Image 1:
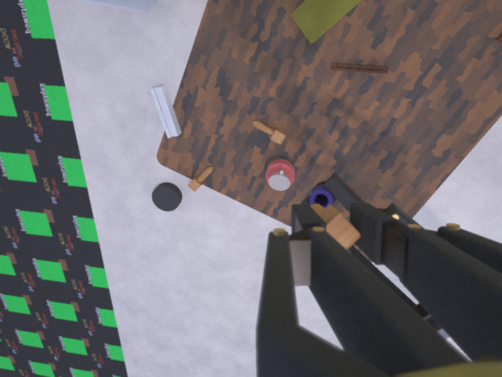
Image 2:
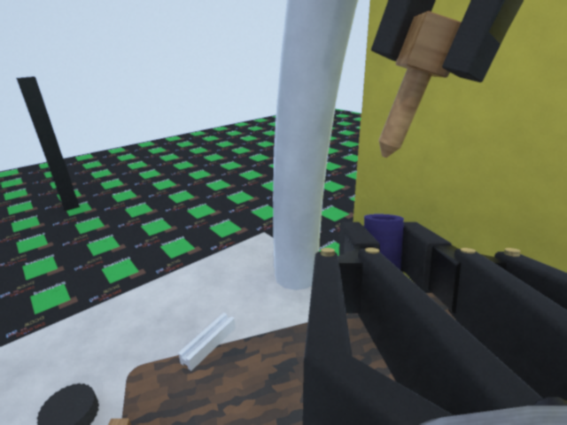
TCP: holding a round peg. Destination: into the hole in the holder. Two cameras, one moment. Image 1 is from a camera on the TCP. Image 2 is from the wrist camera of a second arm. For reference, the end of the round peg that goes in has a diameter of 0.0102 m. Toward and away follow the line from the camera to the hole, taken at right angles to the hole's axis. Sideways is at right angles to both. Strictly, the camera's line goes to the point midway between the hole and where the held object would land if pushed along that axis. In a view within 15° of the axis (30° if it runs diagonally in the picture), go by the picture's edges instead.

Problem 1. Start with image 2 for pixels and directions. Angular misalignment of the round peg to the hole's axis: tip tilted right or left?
Left
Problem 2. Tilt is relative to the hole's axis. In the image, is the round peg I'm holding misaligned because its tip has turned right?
No
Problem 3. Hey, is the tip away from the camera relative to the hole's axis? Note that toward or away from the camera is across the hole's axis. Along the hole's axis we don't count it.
Yes
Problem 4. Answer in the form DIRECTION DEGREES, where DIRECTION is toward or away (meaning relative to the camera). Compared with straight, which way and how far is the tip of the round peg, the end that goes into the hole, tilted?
away 9
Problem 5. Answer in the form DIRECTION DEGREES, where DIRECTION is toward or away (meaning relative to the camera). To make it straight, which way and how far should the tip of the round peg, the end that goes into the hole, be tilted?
toward 9
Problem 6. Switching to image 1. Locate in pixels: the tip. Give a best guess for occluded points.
(313, 209)
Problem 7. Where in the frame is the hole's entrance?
(320, 200)
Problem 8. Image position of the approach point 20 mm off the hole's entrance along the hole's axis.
(317, 207)
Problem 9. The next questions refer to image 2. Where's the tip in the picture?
(384, 156)
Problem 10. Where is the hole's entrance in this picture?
(383, 217)
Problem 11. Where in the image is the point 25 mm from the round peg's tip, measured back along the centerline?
(407, 101)
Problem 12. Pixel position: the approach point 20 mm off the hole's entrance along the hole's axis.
(386, 173)
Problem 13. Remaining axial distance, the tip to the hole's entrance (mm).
27.4 mm
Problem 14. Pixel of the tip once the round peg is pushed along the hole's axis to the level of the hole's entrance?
(381, 216)
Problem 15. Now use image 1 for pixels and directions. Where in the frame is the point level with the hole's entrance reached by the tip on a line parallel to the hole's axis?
(318, 199)
